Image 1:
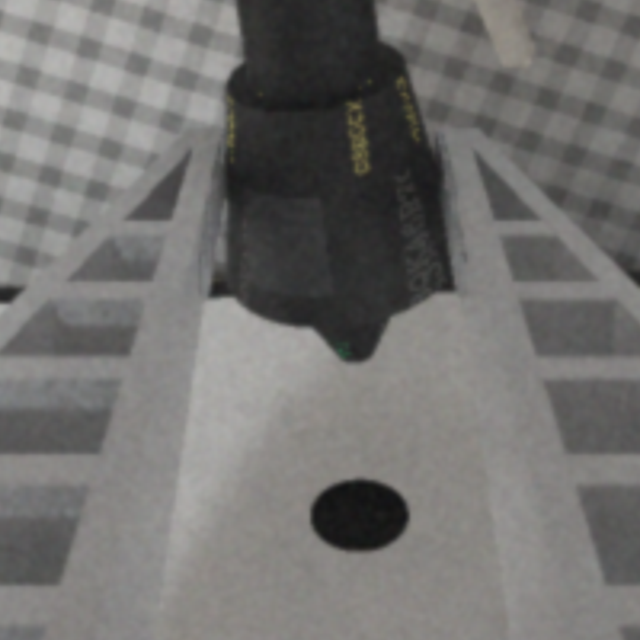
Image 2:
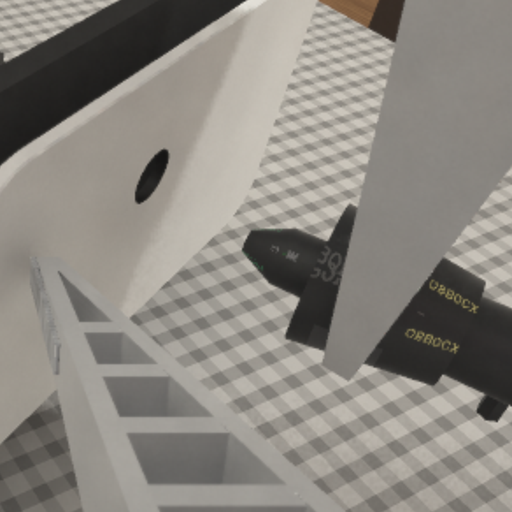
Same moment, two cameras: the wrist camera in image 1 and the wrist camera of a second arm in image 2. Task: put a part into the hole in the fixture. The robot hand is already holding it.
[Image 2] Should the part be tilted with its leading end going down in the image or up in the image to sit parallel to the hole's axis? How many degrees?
Up, 4 degrees
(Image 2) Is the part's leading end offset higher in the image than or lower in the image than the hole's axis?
Lower
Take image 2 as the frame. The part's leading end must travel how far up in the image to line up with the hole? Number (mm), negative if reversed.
2.7
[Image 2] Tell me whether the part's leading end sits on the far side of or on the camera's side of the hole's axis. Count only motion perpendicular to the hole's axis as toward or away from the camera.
Far side
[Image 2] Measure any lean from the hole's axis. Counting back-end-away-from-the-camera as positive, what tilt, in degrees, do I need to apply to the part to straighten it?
-4 degrees
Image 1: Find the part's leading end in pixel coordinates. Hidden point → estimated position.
(356, 351)
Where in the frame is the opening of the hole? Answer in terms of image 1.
(359, 514)
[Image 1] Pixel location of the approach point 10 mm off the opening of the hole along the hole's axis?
(358, 453)
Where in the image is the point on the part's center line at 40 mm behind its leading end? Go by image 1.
(315, 72)
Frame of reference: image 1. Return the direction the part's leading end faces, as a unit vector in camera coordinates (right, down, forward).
[0.13, 0.93, 0.35]
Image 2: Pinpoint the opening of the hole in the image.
(152, 176)
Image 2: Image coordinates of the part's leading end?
(247, 240)
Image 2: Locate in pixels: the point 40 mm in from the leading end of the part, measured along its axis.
(457, 333)
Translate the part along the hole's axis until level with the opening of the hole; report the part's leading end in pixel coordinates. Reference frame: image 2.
(148, 188)
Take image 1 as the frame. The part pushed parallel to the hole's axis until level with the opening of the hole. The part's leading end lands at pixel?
(359, 496)
